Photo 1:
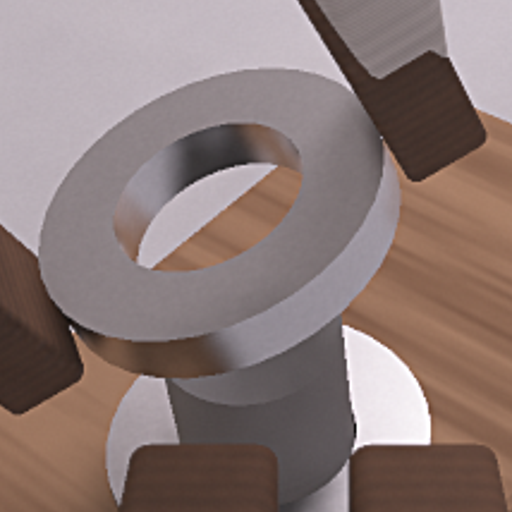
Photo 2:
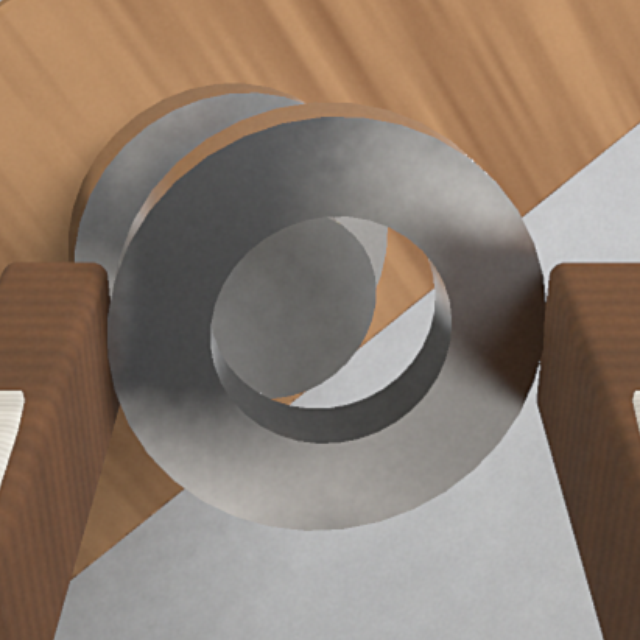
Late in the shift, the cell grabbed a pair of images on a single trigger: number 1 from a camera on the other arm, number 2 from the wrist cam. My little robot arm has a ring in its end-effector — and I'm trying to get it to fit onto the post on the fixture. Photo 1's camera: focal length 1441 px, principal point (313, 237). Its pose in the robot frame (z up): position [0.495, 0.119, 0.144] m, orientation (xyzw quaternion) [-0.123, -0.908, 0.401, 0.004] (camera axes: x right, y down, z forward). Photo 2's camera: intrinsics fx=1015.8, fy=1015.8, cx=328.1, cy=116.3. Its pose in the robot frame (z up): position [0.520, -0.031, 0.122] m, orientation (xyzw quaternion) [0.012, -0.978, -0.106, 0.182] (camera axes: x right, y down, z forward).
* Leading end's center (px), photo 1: (228, 234)
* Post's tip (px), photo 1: (249, 333)
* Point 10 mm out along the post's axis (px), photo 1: (238, 268)
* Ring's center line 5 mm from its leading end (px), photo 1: (211, 203)
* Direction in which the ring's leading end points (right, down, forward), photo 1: [0.31, 0.66, 0.69]
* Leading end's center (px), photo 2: (323, 304)
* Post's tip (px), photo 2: (285, 306)
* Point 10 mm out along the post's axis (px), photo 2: (318, 347)
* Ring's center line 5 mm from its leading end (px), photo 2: (330, 326)
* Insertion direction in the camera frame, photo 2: [-0.35, -0.21, 0.91]
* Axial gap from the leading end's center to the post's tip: 11 mm
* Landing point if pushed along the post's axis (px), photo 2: (287, 264)
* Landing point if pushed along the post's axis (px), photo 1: (241, 304)
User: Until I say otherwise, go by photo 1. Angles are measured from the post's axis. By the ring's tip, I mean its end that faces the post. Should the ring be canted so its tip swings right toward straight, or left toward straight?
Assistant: Left
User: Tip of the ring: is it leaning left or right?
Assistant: Right.
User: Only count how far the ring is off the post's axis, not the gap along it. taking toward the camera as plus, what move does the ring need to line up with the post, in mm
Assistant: +5 mm
